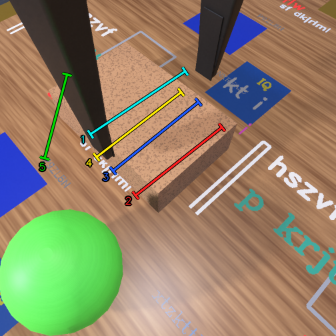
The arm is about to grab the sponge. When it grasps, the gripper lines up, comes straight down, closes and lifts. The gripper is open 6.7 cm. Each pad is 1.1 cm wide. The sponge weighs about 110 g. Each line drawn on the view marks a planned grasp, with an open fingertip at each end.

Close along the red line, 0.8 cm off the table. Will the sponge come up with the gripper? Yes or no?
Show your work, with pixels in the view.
Open fingertips: (135, 195) and (221, 127)
Way in: clear.
The fingers overlap it by 1.7 cm from their tips.
Width at the pads: 5.9 cm
Once gripped, the pads press on it head-on.
Weight: about 110 g
Center of mass: (140, 120), 3.4 cm horizontally from the middle of where it's gripped
The pads can hold that.
Answer: Yes
